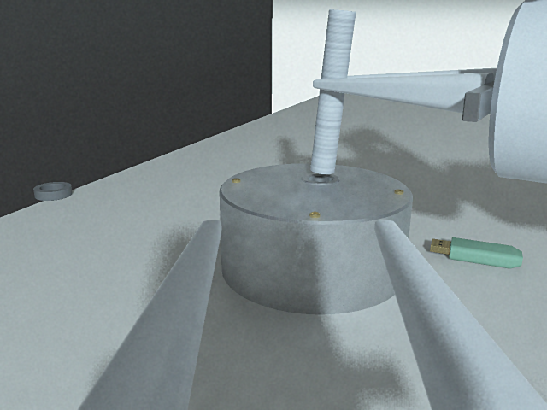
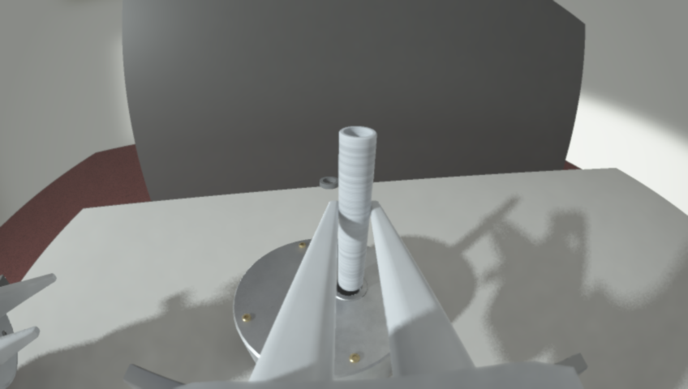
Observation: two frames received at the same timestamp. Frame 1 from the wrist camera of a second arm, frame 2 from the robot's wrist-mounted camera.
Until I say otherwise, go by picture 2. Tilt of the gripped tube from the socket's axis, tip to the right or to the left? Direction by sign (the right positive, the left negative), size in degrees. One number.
0

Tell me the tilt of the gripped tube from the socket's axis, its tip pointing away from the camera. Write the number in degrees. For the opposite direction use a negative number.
+5
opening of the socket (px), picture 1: (320, 177)
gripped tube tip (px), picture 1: (322, 170)
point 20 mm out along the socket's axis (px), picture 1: (321, 145)
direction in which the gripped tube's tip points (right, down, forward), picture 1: [-0.09, 0.92, 0.38]
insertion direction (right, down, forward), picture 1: [-0.01, 0.94, 0.34]
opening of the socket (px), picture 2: (348, 285)
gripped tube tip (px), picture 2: (350, 281)
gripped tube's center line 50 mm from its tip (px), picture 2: (354, 215)
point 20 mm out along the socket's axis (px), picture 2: (349, 261)
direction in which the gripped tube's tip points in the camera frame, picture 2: [-0.02, 0.84, 0.55]
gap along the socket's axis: 4.5 mm
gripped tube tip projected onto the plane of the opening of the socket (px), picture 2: (350, 286)
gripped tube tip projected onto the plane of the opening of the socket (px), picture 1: (322, 177)

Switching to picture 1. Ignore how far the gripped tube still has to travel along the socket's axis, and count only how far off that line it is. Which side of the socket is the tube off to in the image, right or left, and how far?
Right, 1.0 mm
